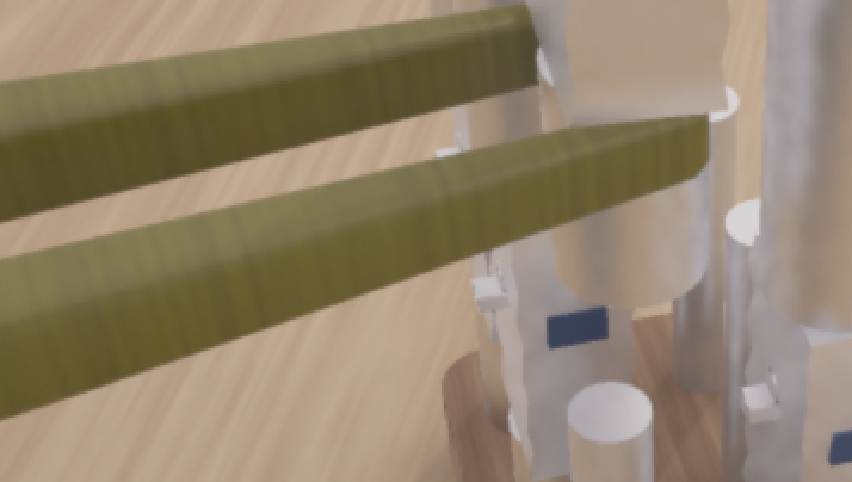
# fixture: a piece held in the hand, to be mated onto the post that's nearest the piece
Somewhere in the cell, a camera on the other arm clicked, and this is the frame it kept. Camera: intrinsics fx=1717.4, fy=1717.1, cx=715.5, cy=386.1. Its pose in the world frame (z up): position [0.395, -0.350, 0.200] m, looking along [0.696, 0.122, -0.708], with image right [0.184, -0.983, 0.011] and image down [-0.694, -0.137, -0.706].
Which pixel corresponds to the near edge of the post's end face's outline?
(610, 442)
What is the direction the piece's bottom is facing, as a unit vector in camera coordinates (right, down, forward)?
[-0.01, 0.71, 0.71]
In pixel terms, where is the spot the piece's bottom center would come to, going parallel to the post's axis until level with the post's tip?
(635, 414)
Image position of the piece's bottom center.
(630, 258)
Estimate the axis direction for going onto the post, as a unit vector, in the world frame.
[0.00, 0.00, -1.00]
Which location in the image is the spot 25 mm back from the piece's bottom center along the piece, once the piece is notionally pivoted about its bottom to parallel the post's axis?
(623, 46)
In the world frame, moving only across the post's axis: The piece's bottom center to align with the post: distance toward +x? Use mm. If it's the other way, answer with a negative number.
0
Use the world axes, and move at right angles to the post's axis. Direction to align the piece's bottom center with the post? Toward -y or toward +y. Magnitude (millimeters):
+y, 3 mm
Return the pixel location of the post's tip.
(609, 411)
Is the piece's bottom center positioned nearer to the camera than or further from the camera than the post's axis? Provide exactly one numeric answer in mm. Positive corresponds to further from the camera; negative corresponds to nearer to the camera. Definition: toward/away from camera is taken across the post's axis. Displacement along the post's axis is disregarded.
0
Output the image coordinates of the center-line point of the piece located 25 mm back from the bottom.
(623, 46)
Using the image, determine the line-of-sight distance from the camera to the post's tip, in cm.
18.8 cm
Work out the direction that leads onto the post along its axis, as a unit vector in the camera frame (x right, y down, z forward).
[-0.01, 0.71, 0.71]
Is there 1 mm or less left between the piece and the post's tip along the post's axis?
no
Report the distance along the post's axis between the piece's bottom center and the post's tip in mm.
22 mm
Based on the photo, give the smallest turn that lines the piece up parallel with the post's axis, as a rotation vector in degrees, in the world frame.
[0, 0, 0]
